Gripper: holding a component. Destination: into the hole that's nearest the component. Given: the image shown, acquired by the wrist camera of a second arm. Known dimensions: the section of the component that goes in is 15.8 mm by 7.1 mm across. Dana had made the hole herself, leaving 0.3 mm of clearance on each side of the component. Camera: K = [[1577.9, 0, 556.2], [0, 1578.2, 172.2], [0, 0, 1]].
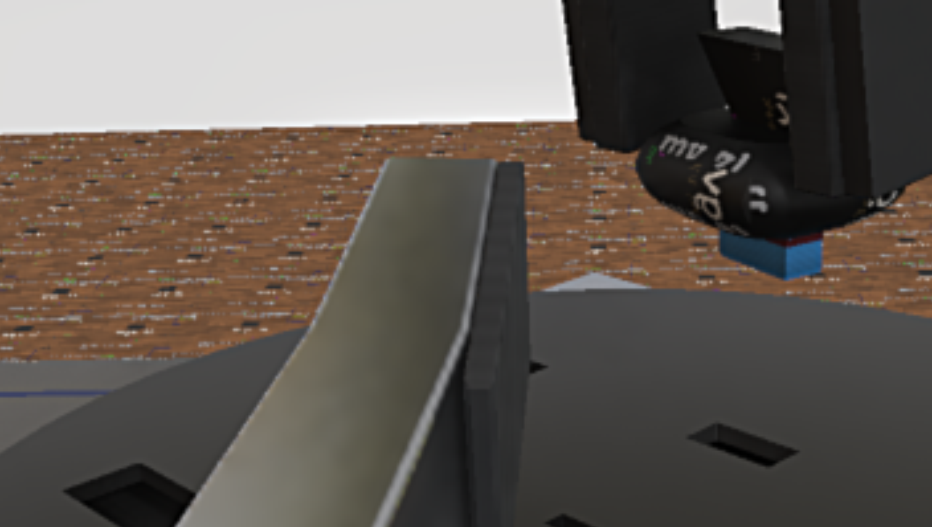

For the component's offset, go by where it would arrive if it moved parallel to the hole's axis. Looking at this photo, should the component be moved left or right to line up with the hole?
It should be moved left.
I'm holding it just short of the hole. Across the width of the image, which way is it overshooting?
To the right.
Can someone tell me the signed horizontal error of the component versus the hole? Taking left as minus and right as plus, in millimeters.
+4.2 mm
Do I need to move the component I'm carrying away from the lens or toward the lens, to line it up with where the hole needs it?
I need to move it toward the lens.
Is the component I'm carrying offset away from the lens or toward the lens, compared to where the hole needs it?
It's offset away from the lens.
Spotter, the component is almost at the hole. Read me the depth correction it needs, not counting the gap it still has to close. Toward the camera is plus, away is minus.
+4.4 mm
